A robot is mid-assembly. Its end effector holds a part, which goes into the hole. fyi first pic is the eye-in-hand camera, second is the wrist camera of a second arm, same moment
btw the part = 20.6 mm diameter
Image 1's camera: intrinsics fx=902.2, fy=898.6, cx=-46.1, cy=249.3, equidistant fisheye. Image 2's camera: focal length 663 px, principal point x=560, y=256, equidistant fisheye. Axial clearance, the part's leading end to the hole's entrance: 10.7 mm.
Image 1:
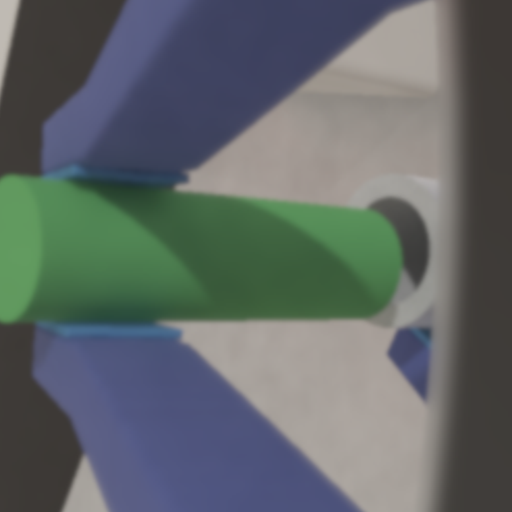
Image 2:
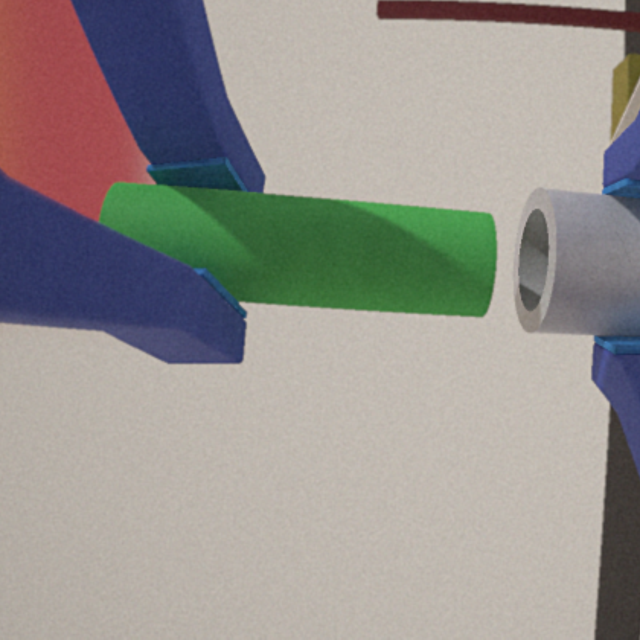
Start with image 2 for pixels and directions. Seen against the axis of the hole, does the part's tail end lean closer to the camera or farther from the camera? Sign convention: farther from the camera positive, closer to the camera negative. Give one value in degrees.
0
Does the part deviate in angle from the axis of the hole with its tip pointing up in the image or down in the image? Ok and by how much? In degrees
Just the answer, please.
0 deg
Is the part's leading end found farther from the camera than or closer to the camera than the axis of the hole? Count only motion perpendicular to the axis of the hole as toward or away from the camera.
Closer
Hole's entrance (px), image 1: x=388, y=250
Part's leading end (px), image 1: x=359, y=264
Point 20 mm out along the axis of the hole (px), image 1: x=318, y=246
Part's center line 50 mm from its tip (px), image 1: x=141, y=254
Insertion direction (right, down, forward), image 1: [0.92, 0.04, 0.38]
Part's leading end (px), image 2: x=484, y=265
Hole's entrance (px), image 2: x=532, y=260
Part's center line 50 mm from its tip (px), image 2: x=226, y=245
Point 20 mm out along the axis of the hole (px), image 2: x=435, y=252
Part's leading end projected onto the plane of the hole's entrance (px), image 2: x=536, y=268
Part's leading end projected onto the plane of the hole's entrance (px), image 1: x=395, y=265
